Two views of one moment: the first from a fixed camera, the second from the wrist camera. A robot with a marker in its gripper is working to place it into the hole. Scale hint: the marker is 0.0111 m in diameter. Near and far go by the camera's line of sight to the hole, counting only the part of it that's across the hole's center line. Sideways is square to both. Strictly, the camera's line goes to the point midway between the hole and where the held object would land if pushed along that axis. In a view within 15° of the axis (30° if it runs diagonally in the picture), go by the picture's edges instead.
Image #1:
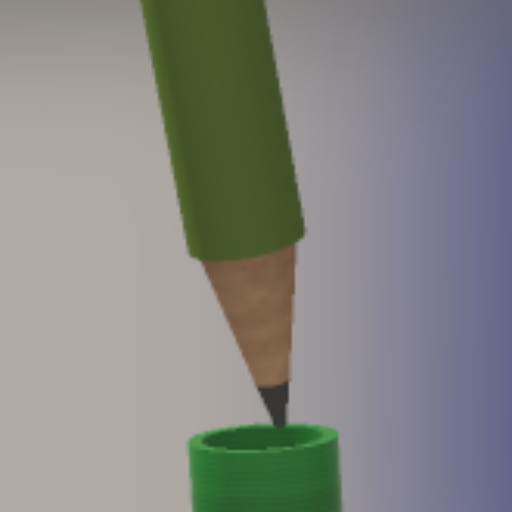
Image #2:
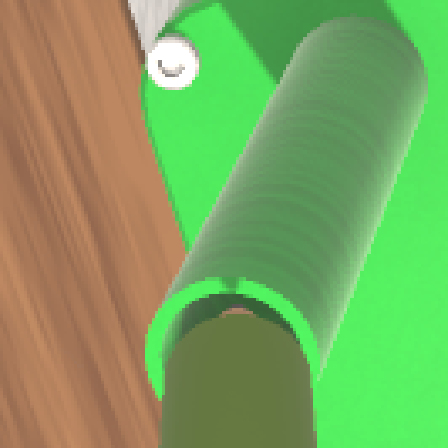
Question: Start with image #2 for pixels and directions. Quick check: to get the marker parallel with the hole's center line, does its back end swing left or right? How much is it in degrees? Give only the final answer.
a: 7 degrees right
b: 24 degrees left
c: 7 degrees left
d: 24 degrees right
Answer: c
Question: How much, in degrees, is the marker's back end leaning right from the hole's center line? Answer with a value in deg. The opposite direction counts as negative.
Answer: 7
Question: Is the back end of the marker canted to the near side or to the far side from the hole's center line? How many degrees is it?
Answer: near side, 9 degrees
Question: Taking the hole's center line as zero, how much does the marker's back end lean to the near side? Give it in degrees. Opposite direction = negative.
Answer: 9
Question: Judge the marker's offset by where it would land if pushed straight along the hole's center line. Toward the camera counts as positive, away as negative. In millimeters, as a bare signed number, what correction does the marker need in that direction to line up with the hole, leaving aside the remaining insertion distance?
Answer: -5
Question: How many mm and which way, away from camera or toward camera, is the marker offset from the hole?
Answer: 5 mm toward the camera.
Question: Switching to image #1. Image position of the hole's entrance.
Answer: (262, 437)
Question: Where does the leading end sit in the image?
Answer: (280, 425)
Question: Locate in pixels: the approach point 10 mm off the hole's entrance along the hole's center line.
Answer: (256, 339)
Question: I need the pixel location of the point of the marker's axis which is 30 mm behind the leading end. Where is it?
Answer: (227, 136)
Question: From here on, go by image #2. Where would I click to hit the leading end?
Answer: (237, 310)
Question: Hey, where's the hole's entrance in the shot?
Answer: (232, 360)
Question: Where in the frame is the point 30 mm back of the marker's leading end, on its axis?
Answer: (237, 431)
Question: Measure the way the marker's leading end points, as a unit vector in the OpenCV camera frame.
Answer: [0.00, -0.38, 0.93]
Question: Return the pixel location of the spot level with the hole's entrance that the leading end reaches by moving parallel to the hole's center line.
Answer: (241, 300)
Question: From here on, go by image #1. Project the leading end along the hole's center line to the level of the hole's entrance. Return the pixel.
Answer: (281, 446)
